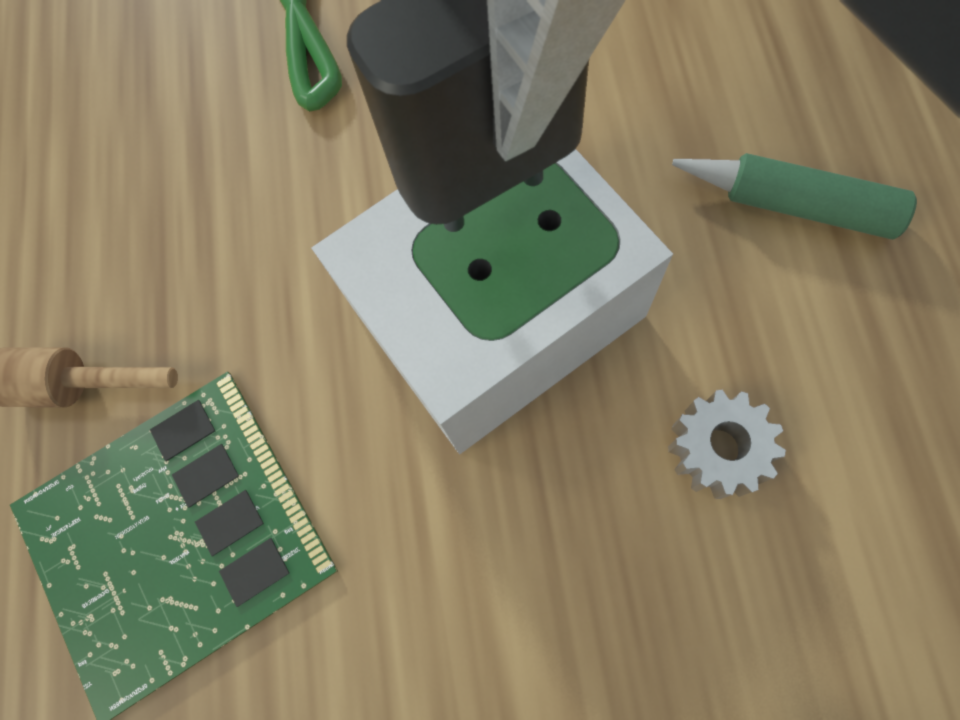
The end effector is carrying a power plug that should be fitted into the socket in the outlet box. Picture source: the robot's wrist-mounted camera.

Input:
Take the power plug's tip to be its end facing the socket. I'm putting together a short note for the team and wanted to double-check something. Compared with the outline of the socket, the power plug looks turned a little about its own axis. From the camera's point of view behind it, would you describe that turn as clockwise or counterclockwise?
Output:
Clockwise
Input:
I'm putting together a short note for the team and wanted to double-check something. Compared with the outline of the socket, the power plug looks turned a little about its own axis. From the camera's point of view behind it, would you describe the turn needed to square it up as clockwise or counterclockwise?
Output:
Counterclockwise
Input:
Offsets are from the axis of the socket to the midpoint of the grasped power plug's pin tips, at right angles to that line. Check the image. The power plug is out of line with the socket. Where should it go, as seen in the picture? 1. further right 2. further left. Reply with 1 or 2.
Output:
1
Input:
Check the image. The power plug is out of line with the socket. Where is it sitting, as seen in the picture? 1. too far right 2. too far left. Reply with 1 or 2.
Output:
2
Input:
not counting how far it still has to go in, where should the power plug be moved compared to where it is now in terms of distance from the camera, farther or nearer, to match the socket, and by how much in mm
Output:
nearer, 4.9 mm
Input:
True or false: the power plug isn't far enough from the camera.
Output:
False
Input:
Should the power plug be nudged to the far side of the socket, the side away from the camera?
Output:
No
